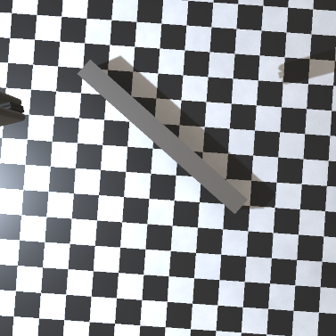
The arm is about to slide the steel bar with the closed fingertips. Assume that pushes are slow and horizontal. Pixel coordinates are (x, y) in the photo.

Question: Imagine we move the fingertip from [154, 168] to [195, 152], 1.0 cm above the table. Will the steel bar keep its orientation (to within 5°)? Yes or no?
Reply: No

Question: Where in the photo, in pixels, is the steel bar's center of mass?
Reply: [162, 137]

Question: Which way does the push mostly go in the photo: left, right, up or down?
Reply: right
